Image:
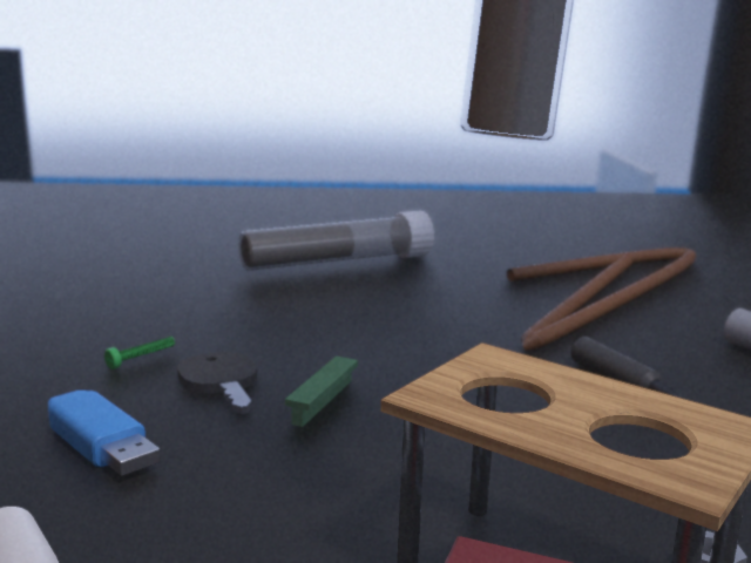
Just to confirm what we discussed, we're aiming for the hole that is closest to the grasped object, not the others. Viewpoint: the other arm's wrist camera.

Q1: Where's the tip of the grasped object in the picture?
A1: (505, 135)

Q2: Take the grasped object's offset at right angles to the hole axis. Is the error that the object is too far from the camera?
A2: Yes

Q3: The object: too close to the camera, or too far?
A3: Too far

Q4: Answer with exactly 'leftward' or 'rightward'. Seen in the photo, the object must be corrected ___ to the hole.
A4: rightward

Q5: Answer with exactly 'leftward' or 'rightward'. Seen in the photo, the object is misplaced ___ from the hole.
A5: leftward

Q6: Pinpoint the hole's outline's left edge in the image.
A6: (460, 386)

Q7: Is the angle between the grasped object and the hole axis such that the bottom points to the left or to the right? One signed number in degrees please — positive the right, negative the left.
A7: -3

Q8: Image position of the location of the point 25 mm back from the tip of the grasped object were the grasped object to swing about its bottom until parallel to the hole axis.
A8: (515, 9)

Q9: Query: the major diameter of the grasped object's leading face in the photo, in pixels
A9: 85 px

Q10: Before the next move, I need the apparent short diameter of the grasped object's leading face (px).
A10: 4 px

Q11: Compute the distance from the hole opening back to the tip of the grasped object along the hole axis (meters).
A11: 0.0572 m

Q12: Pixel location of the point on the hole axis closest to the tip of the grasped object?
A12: (526, 137)

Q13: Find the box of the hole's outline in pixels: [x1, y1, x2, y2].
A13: [460, 373, 551, 411]

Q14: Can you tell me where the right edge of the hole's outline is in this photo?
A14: (551, 395)

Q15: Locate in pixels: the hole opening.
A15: (505, 391)

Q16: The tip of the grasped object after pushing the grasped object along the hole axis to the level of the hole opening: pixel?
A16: (486, 387)

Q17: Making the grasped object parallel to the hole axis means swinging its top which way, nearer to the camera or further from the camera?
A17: nearer
